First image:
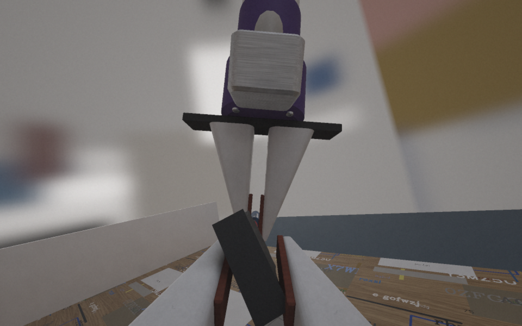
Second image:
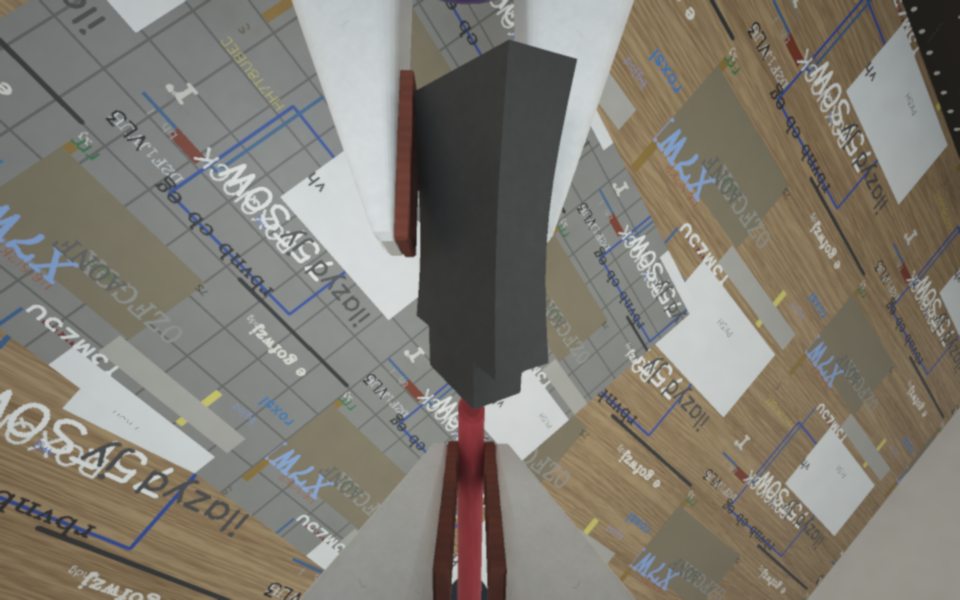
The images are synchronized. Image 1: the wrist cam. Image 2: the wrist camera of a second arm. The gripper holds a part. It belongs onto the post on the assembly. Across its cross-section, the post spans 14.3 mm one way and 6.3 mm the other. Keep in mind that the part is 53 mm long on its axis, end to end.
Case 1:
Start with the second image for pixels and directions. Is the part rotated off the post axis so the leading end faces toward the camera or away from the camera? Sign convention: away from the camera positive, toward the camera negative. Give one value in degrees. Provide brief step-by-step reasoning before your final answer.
If it were straight, the part would be seen about 66° from end-on
It's seen about 59° from end-on
Its tail end leans 66 - 59 = 7° toward the camera, so its leading end points away from the camera
=> 7

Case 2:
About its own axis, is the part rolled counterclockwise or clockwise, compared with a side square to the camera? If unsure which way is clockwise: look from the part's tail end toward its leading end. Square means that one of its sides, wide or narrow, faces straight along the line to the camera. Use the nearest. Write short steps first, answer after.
Across its leading end, its midline runs from (448, 385) to (494, 371)
Square to the camera, that would run from (445, 377) to (498, 378)
So it's rolled about 31° counterclockwise
=> counterclockwise

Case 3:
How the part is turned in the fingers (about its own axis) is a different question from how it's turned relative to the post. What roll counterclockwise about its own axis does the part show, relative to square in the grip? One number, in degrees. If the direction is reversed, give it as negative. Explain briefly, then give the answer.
Across its leading end, its midline runs from (448, 385) to (494, 371)
Square in the fingers, that would run from (445, 378) to (498, 377)
So it's rolled about 29° counterclockwise
=> 29

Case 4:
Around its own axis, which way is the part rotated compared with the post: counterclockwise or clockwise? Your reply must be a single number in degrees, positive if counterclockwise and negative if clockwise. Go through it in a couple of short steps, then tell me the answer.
Across its leading end, its midline runs from (448, 385) to (494, 371)
Matched to the post, that would run from (445, 378) to (498, 377)
So it's rolled about 29° counterclockwise
=> 29

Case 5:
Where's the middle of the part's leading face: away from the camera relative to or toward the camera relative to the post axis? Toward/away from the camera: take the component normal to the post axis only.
toward

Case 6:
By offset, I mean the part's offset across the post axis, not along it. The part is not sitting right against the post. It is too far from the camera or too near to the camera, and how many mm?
Too near to the camera, by 8.6 mm.

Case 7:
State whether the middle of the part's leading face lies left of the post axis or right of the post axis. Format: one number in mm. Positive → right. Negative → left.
0.1
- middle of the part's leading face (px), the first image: (253, 239)
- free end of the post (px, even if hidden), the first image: (252, 249)
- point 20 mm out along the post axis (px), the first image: (251, 262)
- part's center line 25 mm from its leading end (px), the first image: (251, 247)
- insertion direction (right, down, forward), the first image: [0.00, 0.13, 0.99]
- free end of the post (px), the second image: (471, 403)
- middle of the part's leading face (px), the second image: (472, 378)
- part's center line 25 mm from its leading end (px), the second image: (474, 257)
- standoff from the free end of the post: 10.2 mm
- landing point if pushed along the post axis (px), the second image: (471, 423)
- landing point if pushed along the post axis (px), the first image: (253, 235)
